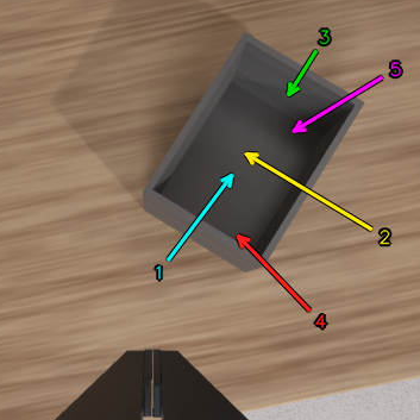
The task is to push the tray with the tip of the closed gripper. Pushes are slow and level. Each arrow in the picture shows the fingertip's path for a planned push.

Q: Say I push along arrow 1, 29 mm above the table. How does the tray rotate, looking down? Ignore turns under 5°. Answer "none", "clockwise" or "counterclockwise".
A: none
